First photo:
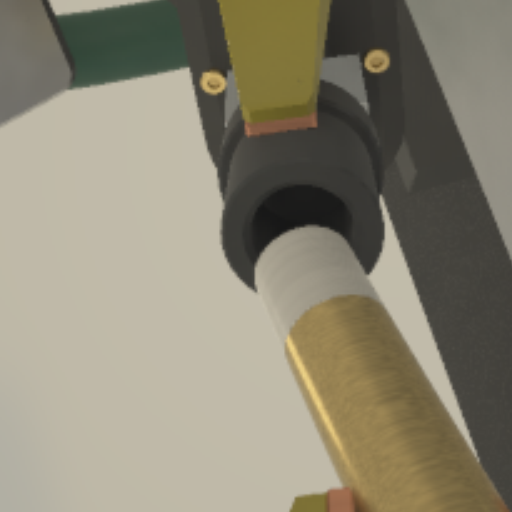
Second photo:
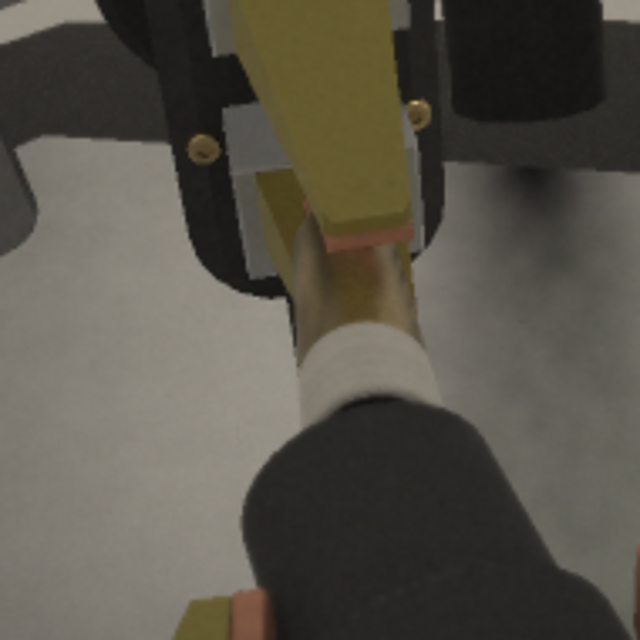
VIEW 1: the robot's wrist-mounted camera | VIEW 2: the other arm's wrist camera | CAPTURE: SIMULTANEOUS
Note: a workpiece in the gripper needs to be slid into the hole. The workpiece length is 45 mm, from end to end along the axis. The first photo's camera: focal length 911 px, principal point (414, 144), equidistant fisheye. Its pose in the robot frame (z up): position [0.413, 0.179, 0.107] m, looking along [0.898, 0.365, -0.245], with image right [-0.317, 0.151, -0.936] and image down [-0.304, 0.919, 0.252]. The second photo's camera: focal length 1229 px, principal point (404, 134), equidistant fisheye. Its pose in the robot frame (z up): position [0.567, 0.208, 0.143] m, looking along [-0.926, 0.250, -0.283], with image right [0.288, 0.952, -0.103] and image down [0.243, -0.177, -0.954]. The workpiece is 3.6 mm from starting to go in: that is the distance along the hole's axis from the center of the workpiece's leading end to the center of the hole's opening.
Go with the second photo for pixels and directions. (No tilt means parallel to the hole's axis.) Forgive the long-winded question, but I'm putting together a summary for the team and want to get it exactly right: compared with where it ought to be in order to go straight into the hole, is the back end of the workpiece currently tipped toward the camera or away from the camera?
Away
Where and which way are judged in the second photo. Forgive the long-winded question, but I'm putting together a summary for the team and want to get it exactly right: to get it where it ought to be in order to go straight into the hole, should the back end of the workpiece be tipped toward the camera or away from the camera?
Toward
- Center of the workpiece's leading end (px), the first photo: (302, 267)
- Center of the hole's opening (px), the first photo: (302, 236)
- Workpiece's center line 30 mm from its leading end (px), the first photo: (412, 480)
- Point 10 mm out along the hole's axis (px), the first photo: (304, 282)
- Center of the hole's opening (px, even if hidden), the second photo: (368, 501)
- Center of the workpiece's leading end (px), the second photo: (378, 456)
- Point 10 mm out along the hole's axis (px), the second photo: (330, 410)
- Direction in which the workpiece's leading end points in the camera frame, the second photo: [0.10, 0.23, -0.97]
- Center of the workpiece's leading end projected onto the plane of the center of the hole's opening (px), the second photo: (393, 490)
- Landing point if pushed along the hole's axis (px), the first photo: (302, 251)
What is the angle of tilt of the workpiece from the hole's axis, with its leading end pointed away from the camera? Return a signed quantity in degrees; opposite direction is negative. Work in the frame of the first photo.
-9
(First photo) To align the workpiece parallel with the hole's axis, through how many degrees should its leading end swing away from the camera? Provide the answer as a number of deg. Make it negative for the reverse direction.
9
